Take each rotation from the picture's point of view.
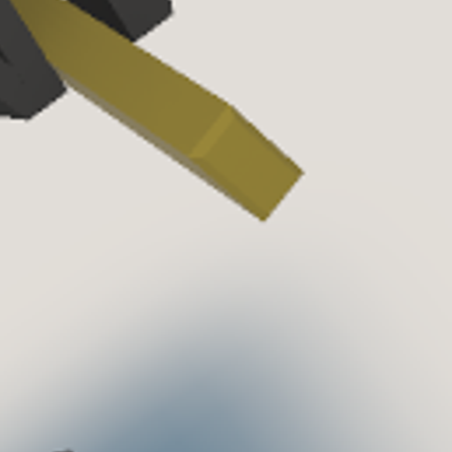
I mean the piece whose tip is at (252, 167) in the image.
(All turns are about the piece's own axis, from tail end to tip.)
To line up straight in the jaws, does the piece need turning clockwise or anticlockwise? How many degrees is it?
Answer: 18 degrees clockwise

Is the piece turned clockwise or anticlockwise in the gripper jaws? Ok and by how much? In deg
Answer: 18 degrees anticlockwise
